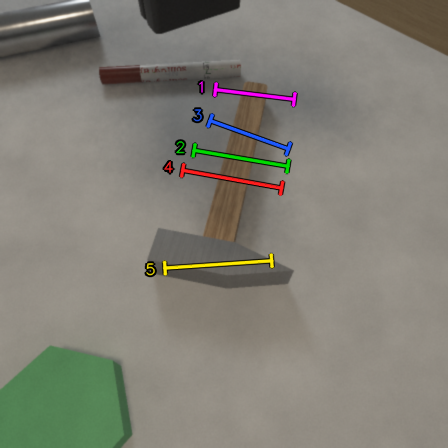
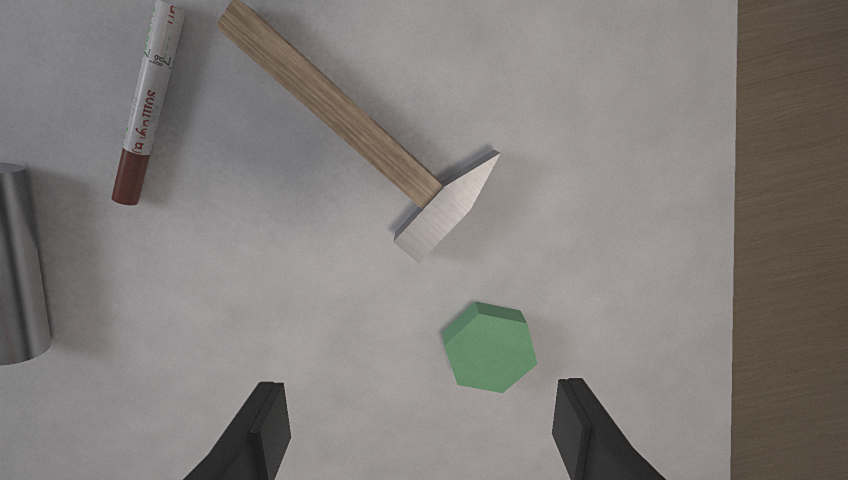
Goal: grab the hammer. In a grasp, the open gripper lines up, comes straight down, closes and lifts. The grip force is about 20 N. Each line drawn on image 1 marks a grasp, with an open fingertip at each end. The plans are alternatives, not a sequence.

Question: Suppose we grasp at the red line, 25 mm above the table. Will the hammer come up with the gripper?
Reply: No

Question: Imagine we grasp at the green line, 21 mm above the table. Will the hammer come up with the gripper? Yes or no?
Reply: No
